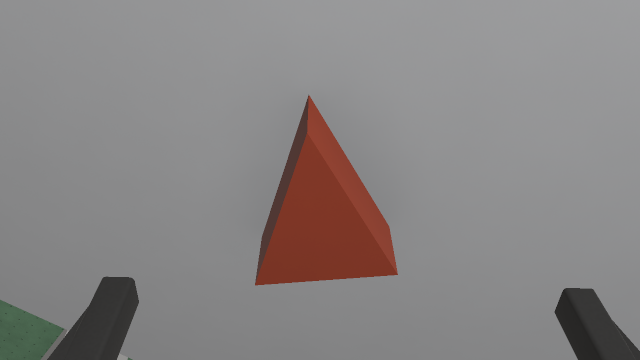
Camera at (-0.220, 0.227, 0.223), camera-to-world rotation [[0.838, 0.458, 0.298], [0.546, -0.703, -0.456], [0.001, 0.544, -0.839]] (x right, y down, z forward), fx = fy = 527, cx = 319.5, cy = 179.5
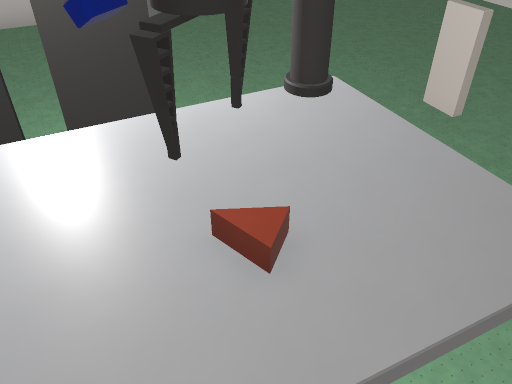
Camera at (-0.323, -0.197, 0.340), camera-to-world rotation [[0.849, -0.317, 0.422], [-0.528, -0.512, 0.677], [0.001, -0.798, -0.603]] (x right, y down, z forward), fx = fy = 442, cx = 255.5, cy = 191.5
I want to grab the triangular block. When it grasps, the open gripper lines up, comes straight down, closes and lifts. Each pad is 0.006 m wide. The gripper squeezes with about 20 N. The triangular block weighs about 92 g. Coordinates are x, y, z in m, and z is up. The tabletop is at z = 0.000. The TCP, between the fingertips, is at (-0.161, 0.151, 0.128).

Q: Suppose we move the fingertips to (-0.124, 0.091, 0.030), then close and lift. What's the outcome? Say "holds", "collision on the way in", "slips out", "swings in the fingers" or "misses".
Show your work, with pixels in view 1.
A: Open fingertips: (221, 250) and (440, 255)
Their height above the table: 0.030 m
Way in: clear.
The fingers overlap it by 0.007 m from their tips.
Width at the pads: 0.063 m
Once gripped, the pads press on it about 25° from head-on.
Weight: about 92 g
Center of mass: (320, 212), 0.016 m horizontally from the middle of where it's gripped
The pads can hold that.
Answer: holds

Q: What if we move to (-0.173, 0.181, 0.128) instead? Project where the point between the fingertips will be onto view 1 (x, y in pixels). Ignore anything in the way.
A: (384, 191)
